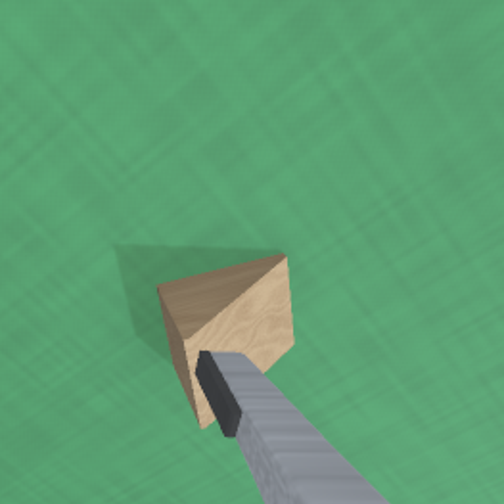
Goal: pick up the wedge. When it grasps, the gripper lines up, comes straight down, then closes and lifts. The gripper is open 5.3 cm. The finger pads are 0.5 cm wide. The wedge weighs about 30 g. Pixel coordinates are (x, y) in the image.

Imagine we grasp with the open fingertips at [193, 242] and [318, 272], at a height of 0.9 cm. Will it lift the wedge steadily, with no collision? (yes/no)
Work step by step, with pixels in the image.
Way in: clear.
Between the pads: nothing. They close 0.2 cm to the side of it.
Answer: no
